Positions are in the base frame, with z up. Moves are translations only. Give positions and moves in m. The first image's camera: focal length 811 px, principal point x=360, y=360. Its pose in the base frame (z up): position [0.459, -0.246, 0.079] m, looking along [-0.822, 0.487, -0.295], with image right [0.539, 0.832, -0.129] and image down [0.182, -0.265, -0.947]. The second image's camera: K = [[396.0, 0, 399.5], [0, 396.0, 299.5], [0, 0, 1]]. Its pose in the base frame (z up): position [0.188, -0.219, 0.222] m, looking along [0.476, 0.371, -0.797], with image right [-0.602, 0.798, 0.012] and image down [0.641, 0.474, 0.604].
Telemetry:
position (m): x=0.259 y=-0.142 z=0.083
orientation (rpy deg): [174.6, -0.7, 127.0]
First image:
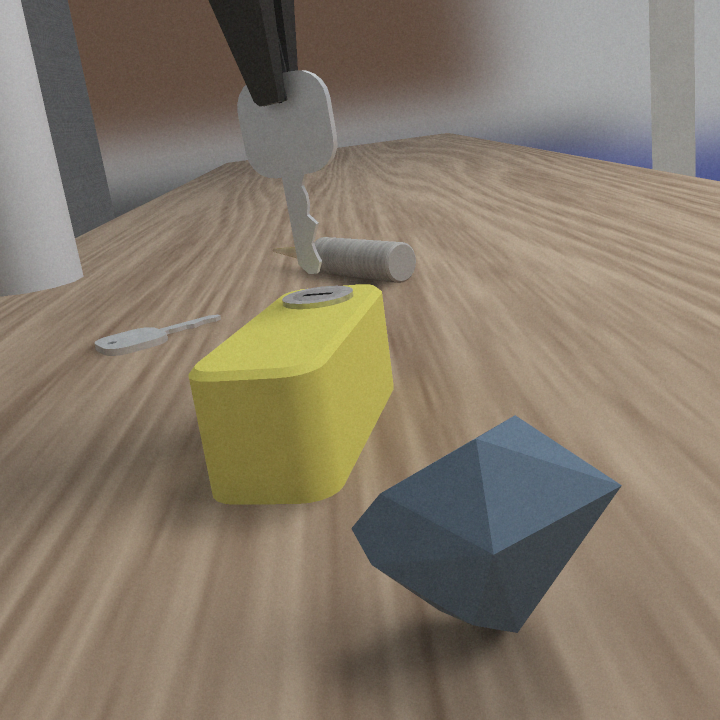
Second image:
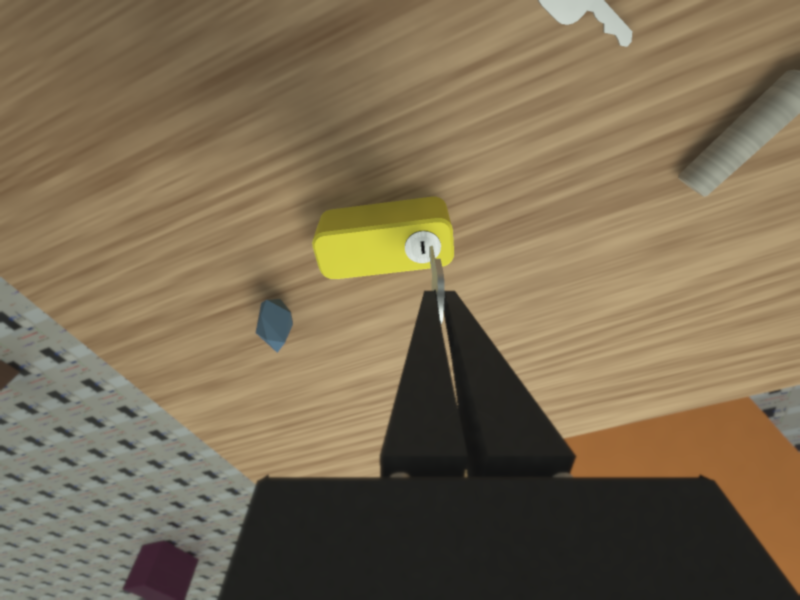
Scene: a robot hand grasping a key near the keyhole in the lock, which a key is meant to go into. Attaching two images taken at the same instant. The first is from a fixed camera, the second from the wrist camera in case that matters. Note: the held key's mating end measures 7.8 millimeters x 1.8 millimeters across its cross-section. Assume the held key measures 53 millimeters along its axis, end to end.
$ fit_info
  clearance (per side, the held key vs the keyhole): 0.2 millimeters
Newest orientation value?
[174.6, -0.7, 127.0]
